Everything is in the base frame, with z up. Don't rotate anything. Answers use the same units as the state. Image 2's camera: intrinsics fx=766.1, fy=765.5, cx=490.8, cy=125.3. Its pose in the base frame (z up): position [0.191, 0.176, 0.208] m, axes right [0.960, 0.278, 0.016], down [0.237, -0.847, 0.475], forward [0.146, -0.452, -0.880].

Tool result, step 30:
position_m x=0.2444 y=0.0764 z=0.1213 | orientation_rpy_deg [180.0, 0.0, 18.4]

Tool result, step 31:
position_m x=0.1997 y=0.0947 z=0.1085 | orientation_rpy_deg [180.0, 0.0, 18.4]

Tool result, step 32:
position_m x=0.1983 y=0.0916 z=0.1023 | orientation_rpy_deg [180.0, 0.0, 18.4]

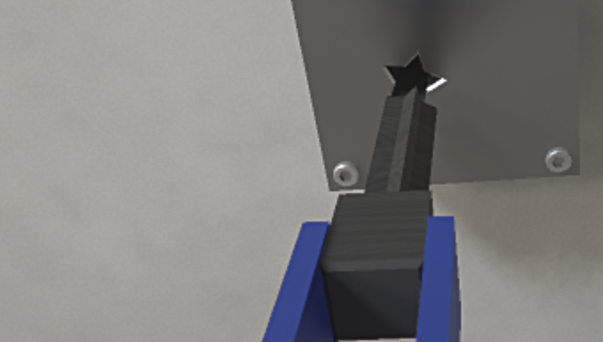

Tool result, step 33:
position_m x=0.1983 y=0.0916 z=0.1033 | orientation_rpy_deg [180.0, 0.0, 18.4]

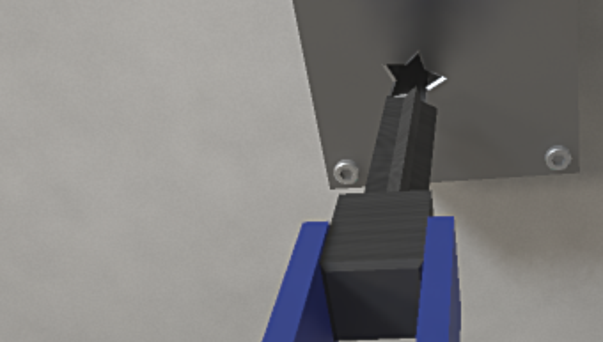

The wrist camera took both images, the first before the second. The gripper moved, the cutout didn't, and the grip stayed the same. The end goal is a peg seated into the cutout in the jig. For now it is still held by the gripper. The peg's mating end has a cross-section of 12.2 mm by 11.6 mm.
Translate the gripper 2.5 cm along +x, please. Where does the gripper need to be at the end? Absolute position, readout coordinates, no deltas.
x=0.2233 y=0.0916 z=0.1033
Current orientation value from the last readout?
[180.0, 0.0, 18.4]
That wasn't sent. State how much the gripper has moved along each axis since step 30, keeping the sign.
x=-0.0461 y=0.0152 z=-0.0180
